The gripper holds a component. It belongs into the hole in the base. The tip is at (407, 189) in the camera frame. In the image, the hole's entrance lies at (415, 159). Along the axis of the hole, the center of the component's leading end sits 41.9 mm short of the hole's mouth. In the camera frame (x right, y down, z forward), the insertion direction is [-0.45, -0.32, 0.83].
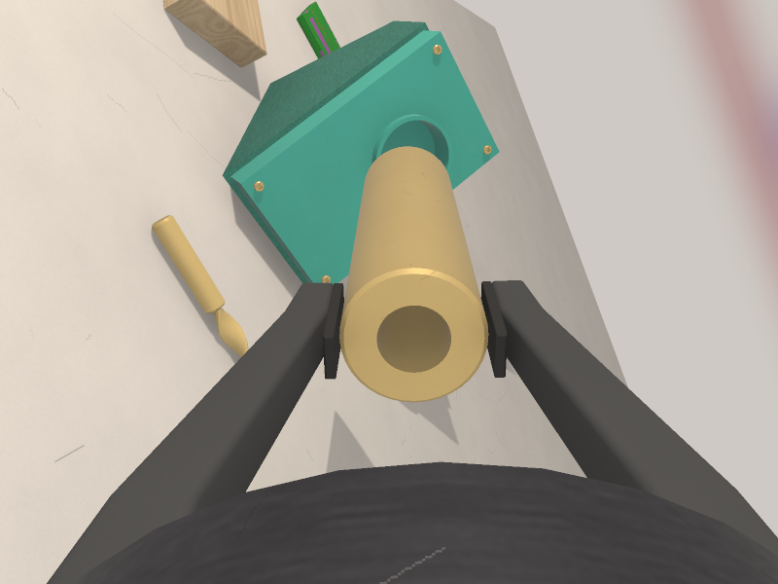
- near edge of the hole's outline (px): (383, 146)
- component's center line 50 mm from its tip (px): (409, 228)
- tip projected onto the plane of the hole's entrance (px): (363, 170)
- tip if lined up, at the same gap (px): (464, 177)

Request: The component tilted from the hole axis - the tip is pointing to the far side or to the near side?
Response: far side

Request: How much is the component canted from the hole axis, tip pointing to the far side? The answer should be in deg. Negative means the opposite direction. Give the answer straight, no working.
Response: +24

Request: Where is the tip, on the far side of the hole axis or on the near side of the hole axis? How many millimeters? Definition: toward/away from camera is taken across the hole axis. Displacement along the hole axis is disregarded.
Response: near side, 22.7 mm

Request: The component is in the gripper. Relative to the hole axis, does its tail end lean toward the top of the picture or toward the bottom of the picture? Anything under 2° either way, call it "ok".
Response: down

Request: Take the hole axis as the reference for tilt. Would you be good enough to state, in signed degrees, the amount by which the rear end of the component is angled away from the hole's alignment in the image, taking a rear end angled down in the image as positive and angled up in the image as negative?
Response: +12°
